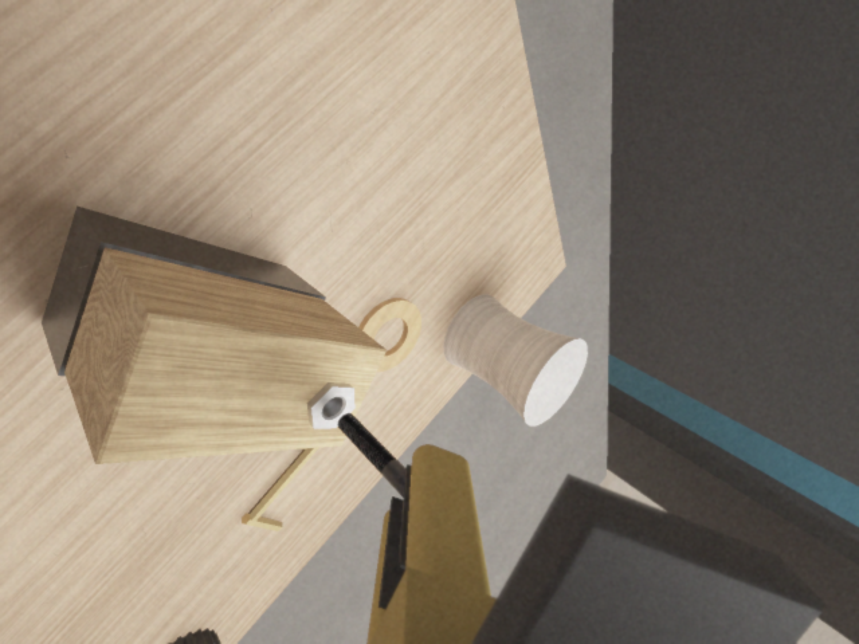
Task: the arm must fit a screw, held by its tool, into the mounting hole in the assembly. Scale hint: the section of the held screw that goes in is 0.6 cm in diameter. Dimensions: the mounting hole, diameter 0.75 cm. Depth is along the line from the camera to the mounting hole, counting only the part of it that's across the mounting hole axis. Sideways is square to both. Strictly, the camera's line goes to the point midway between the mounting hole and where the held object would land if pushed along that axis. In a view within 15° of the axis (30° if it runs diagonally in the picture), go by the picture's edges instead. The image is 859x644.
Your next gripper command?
It's lined up and straight, so guide it straight in.
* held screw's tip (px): (345, 420)
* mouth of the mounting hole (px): (334, 408)
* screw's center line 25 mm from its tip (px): (395, 473)
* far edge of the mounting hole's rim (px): (339, 413)
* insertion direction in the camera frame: [-0.65, -0.45, 0.61]
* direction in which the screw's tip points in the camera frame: [-0.65, -0.45, 0.61]
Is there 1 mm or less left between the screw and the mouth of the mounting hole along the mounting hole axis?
no
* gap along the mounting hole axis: 7 mm
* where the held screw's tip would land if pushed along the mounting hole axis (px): (333, 408)
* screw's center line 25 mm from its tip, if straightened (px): (395, 472)
